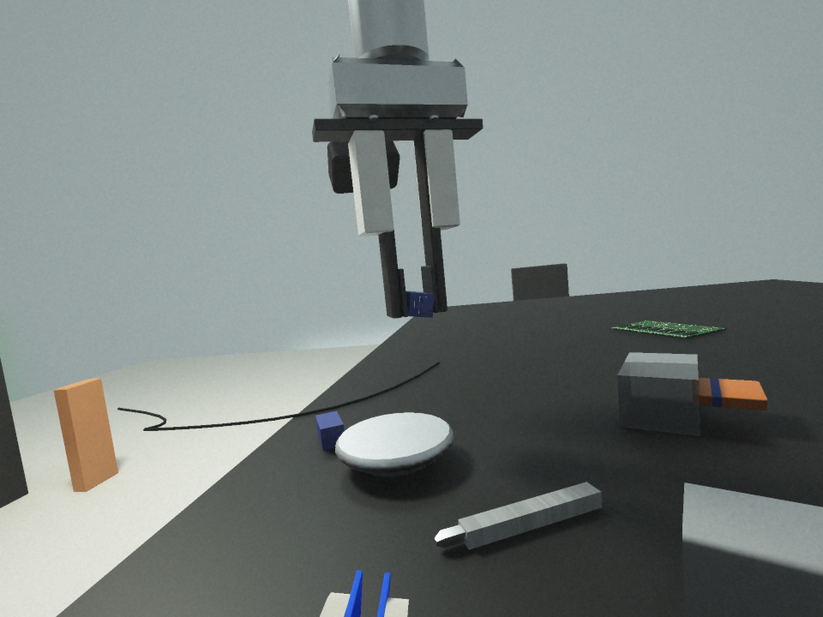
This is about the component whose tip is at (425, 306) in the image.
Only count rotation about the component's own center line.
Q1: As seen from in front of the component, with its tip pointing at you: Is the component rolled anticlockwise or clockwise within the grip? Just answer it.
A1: clockwise
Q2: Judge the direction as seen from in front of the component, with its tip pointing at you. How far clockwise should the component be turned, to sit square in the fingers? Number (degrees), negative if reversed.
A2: -11
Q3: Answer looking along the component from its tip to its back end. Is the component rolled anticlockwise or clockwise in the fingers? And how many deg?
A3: clockwise, 11 degrees
